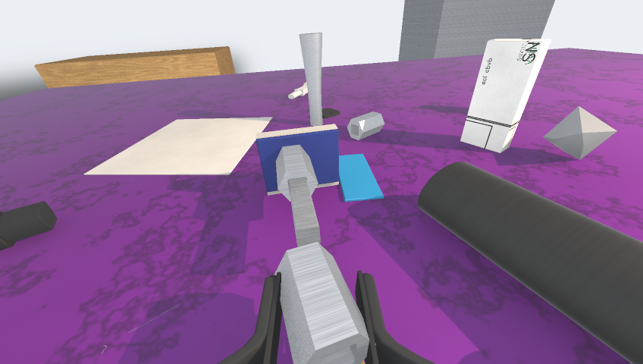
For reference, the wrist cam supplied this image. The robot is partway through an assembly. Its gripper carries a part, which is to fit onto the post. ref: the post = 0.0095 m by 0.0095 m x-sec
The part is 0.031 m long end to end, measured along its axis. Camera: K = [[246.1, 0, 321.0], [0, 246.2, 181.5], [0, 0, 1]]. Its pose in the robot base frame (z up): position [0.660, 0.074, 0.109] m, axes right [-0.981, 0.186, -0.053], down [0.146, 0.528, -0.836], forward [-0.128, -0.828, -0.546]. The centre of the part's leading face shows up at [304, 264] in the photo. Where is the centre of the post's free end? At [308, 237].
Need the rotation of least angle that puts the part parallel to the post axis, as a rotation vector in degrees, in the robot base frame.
[-1, 0, -8]

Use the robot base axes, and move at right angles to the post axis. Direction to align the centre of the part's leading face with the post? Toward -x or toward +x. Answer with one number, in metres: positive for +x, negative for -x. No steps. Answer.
-0.0032

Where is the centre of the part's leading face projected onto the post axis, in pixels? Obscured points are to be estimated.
[313, 262]

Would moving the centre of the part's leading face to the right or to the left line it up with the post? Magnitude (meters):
Right, 0.0032 m

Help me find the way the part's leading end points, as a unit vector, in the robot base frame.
[0.14, -0.99, -0.02]

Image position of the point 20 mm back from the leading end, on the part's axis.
[322, 317]

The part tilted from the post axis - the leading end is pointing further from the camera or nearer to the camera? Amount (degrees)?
Further, 1°

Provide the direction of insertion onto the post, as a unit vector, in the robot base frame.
[0.00, -1.00, 0.00]

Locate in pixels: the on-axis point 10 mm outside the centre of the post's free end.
[312, 256]

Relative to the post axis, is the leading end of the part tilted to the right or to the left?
Left

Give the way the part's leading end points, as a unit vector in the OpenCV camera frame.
[-0.32, -0.49, 0.81]

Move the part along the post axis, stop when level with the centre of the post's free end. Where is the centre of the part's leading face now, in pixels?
[300, 238]

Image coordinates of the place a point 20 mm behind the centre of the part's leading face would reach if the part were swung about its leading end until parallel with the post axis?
[313, 320]
